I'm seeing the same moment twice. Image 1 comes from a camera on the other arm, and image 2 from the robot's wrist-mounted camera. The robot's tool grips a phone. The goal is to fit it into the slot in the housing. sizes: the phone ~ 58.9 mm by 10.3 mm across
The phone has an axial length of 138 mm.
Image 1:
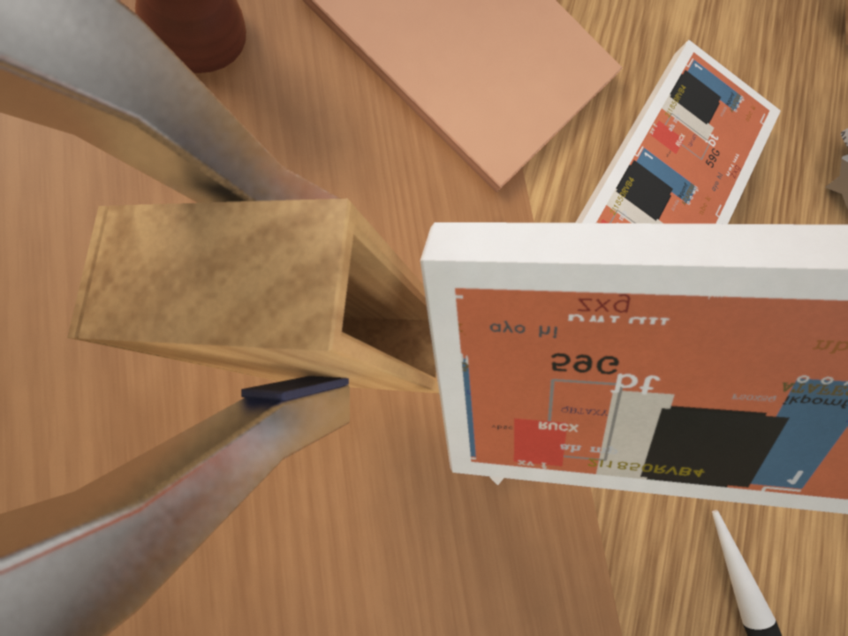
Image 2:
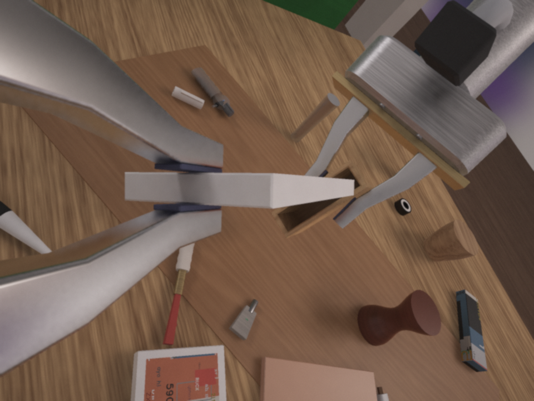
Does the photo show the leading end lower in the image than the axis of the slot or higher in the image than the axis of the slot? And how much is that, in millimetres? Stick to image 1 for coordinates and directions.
lower, 8.3 mm
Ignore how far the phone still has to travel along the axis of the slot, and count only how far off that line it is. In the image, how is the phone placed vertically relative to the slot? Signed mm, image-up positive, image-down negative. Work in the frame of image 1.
-8.3 mm
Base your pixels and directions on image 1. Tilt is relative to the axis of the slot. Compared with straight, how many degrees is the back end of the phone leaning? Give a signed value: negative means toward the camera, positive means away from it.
+3°
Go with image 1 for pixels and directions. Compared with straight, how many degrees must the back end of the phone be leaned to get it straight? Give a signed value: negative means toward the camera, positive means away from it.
-3°
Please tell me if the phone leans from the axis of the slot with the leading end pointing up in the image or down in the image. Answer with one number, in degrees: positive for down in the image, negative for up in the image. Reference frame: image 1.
-1
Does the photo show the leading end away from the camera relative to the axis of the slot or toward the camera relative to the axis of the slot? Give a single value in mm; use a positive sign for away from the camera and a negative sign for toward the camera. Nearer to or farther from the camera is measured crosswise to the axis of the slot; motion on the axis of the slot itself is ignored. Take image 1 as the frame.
-6.1
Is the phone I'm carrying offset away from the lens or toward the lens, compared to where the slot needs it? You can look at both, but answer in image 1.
It's offset toward the lens.
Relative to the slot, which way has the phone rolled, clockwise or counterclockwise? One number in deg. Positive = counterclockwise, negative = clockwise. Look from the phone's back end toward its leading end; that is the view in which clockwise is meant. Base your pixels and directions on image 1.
-35
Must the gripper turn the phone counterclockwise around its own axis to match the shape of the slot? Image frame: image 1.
yes
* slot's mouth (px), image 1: (408, 324)
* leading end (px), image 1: (442, 367)
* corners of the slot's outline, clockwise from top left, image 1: (356, 231), (443, 320), (439, 378), (344, 330)
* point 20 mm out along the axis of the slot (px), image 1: (504, 327)
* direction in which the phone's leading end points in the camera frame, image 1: [-0.98, -0.04, 0.20]
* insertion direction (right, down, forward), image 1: [-0.97, -0.03, 0.25]
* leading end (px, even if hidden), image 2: (312, 186)
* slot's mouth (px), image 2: (316, 200)
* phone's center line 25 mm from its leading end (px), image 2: (301, 186)
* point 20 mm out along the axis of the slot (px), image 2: (309, 201)
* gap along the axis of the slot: 9.0 mm
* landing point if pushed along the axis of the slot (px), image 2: (315, 186)
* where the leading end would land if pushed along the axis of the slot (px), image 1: (397, 364)
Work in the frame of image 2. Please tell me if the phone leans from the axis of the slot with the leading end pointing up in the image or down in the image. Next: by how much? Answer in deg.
up, 1 deg
